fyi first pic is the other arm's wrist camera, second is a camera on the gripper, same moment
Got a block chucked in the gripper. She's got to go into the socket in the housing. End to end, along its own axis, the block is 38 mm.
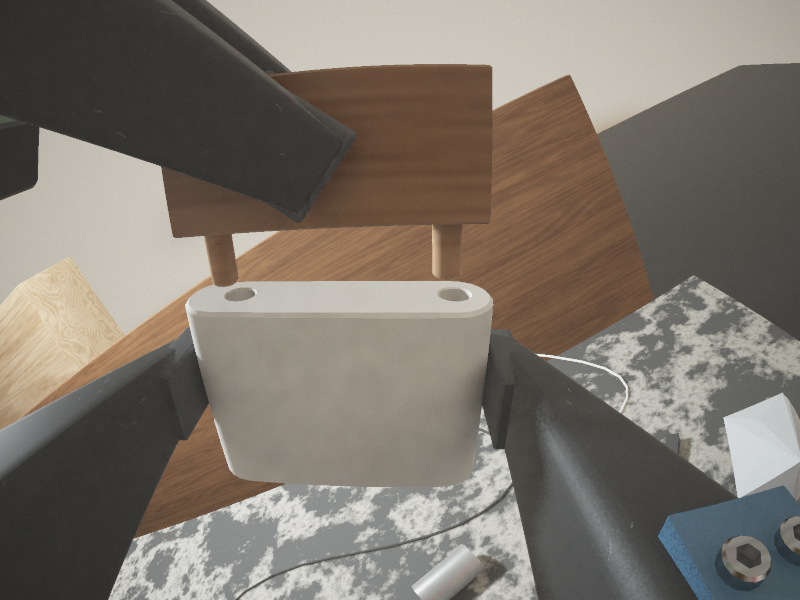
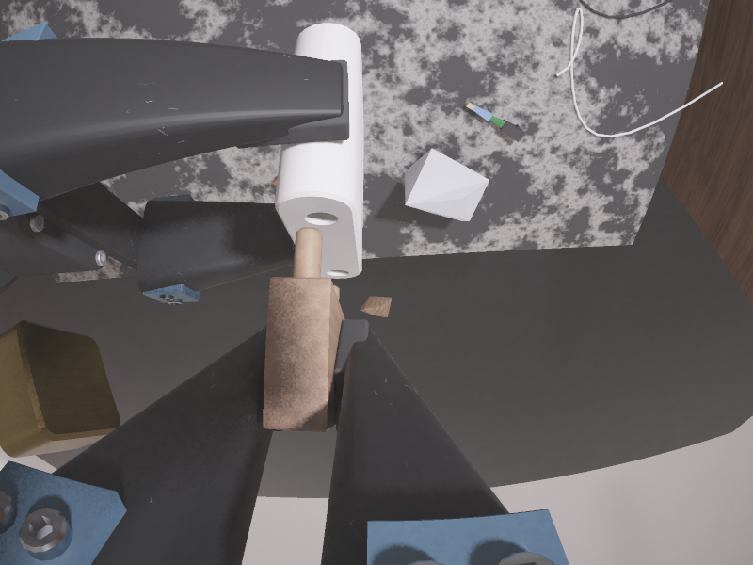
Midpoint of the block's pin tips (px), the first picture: [332, 278]
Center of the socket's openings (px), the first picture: [344, 293]
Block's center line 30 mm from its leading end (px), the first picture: [319, 118]
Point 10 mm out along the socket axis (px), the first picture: [341, 245]
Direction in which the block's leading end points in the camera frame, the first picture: [0.03, 0.90, 0.43]
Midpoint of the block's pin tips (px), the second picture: [321, 264]
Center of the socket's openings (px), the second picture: [331, 251]
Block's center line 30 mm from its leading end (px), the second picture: [317, 386]
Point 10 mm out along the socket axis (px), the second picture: [329, 289]
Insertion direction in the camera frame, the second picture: [0.01, -0.97, 0.24]
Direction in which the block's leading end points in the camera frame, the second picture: [0.01, -0.96, 0.27]
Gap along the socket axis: 4.0 mm
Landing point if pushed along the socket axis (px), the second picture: [322, 248]
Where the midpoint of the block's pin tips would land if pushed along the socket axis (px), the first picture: [333, 298]
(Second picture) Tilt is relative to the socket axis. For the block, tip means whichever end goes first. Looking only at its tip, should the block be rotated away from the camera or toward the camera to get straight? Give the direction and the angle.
Toward the camera, 2°
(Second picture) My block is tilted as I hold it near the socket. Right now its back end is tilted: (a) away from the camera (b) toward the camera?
b
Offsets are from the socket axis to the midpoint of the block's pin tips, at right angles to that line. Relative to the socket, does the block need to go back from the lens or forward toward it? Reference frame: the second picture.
Back from the lens, 1.7 mm.
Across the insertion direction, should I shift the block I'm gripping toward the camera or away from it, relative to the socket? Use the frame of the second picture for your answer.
I should shift it away from the camera.
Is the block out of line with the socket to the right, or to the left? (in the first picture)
left
